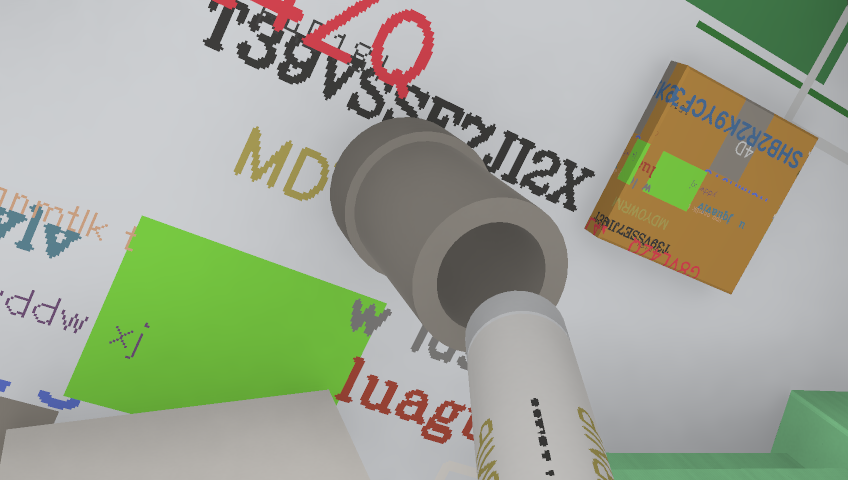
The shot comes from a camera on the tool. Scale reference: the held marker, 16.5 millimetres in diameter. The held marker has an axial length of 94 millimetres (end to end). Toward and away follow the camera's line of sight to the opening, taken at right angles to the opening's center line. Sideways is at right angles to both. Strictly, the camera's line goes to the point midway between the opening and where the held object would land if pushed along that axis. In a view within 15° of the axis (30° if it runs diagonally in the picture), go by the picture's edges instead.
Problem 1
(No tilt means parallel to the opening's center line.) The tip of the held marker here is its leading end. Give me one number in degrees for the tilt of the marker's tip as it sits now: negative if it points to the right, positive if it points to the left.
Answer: -14°
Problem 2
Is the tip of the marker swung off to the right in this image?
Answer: Yes.
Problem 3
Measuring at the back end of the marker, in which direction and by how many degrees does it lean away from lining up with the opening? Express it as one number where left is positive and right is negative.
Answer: +14°
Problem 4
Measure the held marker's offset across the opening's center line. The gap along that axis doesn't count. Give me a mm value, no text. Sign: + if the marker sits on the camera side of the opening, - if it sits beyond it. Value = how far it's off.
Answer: -5.7
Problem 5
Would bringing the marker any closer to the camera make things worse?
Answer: No
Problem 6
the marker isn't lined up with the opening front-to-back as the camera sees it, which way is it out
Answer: back, away from the camera
